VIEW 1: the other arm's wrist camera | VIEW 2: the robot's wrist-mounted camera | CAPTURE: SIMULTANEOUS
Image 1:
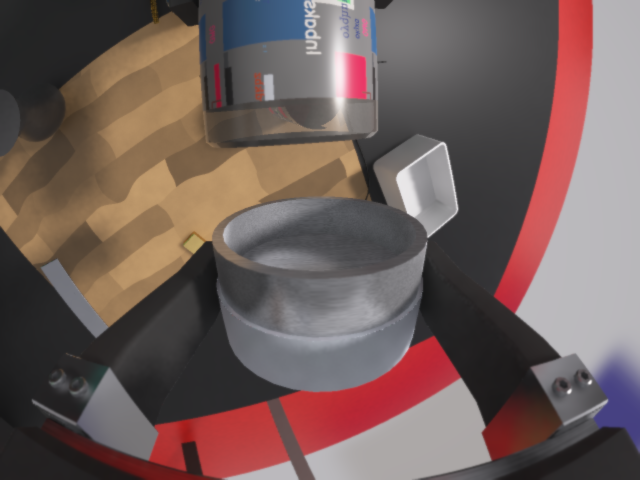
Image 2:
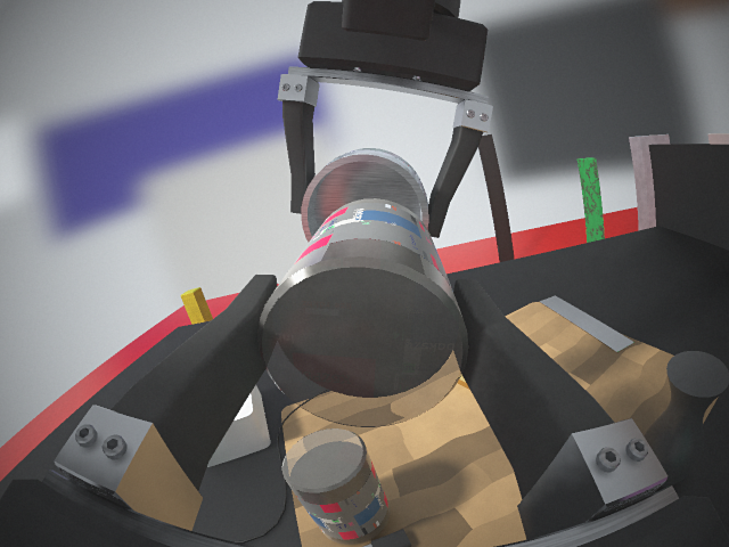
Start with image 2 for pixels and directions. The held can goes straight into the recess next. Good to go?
Not yet. Shift the held can 11 mm left and 9 mm toward the camera. Then slide it straight in.
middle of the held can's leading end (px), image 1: [291, 136]
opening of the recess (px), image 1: [319, 223]
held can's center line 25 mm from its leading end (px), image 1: [288, 70]
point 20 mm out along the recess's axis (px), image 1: [319, 168]
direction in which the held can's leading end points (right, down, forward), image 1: [0.04, 0.90, 0.43]
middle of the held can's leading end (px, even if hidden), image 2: [373, 258]
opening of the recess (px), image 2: [363, 219]
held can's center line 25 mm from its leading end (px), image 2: [371, 278]
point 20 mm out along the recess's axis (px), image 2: [359, 229]
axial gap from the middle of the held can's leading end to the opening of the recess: 30 mm
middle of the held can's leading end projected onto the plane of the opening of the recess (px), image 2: [377, 239]
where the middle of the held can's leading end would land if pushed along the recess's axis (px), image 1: [294, 214]

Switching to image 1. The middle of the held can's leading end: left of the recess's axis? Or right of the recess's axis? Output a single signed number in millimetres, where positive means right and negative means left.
-10

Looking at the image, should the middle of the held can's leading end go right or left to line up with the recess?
right
